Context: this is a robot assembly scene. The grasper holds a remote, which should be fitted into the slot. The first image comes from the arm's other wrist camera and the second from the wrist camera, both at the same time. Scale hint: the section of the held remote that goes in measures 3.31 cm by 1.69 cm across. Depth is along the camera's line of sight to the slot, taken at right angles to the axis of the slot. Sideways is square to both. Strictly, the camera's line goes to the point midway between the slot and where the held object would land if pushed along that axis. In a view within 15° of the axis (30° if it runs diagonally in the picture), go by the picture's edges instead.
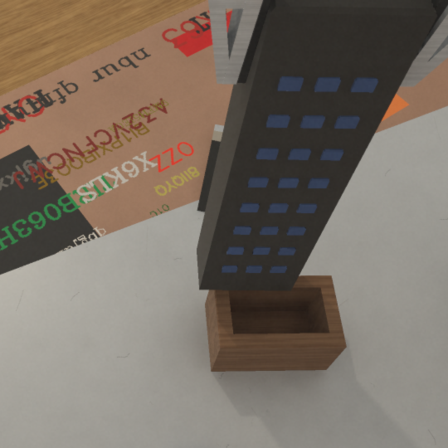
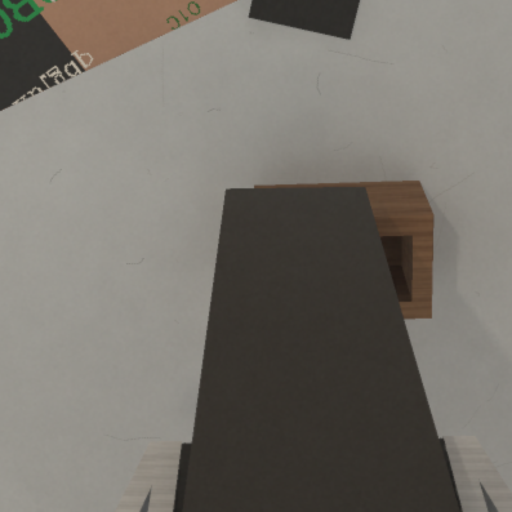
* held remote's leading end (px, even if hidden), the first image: [242, 271]
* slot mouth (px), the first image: [278, 310]
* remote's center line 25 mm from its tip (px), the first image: [255, 234]
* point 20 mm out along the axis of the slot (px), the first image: [291, 285]
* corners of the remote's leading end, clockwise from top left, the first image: [198, 253], [281, 254], [287, 289], [201, 288]
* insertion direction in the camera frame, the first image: [-0.01, 0.51, 0.86]
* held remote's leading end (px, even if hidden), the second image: [295, 219]
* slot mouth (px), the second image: [343, 270]
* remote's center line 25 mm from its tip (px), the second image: [298, 261]
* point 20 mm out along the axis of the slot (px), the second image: [349, 308]
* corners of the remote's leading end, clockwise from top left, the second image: [229, 191], [360, 189], [360, 247], [231, 249]
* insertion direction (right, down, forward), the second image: [-0.01, -0.30, 0.95]
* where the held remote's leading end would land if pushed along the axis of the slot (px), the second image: [295, 216]
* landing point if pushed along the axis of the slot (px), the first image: [241, 273]

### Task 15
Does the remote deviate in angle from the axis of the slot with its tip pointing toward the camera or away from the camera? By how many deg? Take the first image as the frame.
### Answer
1° toward

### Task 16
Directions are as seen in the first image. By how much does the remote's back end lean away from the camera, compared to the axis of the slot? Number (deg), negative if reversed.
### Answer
1

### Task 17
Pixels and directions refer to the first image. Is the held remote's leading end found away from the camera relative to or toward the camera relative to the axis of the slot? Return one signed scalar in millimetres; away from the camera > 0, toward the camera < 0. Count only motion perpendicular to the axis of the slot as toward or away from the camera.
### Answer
7.6

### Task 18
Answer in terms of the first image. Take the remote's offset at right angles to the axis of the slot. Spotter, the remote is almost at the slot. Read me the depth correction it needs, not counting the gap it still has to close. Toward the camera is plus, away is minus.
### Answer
+7.6 mm

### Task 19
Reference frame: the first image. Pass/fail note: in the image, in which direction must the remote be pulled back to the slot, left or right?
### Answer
Right

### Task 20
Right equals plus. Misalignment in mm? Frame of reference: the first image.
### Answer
-17.2 mm
